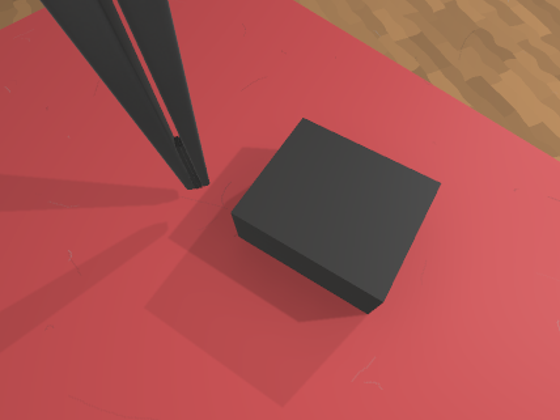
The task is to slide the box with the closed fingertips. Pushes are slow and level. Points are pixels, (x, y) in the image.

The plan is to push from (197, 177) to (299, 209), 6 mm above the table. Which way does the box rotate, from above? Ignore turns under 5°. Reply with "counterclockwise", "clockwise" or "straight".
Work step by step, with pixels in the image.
In the image, it goes mostly right.
The center of mass is at (334, 211). Projected to the push's height, it's at (331, 219).
The push's line passes through the center of mass.
Pushing right, through the center of mass, slides it with almost no turn.
Answer: straight
